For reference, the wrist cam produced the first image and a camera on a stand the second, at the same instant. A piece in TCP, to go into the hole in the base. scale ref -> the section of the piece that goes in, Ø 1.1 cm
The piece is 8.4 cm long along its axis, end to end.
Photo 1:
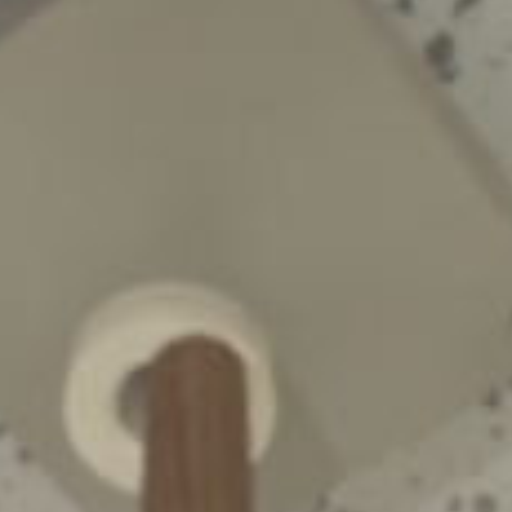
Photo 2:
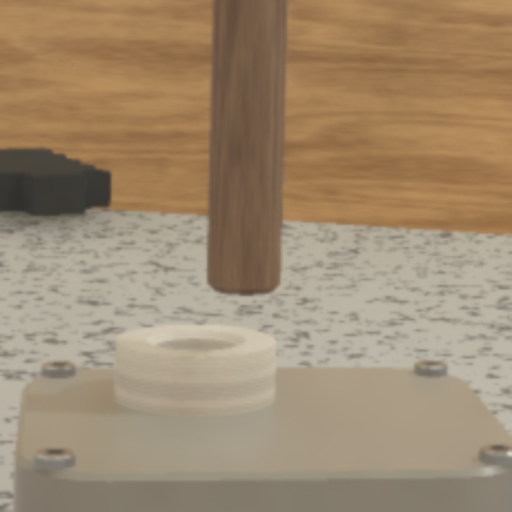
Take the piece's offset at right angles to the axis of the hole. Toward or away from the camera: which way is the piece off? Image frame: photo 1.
Toward the camera
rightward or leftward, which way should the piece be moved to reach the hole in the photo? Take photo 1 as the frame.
leftward
